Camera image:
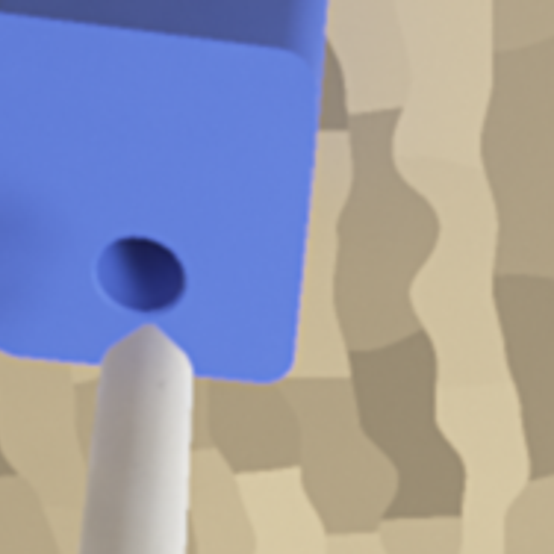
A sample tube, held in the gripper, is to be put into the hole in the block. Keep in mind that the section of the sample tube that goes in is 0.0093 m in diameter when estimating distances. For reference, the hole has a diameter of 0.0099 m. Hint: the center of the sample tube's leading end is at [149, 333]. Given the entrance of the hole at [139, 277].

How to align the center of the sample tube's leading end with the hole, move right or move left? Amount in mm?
Left, 2.4 mm
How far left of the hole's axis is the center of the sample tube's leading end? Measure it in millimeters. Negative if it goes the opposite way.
-2.4
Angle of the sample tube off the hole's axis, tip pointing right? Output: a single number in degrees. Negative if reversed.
-4
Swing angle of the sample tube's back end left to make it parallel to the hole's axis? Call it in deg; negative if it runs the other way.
4
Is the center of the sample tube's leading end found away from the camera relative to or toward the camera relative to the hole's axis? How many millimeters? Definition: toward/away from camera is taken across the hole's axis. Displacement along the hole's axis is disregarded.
Toward, 4.2 mm
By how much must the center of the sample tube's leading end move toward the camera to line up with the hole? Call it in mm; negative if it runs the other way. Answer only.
-4.2
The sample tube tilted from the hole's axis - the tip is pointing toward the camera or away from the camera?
Away
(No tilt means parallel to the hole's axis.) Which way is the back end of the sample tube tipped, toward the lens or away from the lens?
Toward the lens
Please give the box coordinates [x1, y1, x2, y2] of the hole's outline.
[95, 238, 182, 314]
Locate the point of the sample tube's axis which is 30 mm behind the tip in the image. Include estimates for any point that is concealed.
[136, 497]
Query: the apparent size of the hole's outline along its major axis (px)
89 px
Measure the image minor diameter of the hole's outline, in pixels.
73 px
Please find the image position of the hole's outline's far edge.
[131, 312]
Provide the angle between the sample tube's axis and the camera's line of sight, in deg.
30°
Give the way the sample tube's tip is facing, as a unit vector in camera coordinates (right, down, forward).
[-0.11, -0.65, 0.75]
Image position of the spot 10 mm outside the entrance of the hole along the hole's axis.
[128, 325]
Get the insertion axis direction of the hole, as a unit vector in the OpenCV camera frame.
[-0.02, -0.69, 0.72]
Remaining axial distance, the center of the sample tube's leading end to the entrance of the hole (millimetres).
16.6 mm
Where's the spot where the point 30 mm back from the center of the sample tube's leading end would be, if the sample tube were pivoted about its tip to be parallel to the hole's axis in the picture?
[110, 511]
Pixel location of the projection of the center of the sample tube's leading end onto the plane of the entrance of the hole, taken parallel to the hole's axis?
[167, 251]
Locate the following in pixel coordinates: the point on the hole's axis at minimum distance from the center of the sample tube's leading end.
[120, 359]
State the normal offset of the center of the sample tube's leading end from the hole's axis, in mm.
4.9 mm
